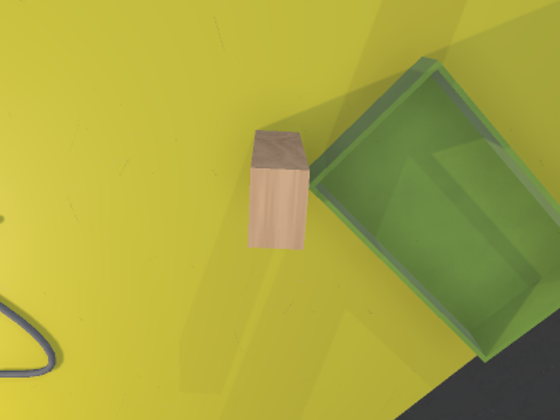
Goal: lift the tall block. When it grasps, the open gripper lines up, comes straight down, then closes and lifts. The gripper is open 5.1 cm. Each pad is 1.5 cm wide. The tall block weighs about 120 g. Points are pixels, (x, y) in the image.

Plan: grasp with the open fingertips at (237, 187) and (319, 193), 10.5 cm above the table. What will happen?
It's held firmly, and lifts cleanly.
